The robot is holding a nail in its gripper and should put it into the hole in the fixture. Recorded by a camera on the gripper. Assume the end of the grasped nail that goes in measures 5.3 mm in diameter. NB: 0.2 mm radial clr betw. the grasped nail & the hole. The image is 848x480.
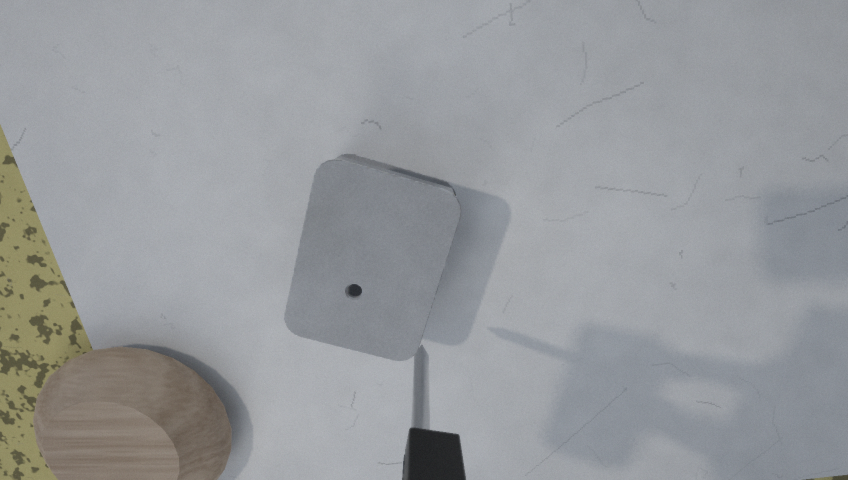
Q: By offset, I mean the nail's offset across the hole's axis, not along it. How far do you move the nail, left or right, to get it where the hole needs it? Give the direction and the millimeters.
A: 28.5 mm left
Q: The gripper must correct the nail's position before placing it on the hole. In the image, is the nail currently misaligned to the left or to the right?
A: To the right
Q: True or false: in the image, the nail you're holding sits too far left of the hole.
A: False
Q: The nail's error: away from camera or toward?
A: Away from the camera.
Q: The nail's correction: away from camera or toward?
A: Toward the camera.
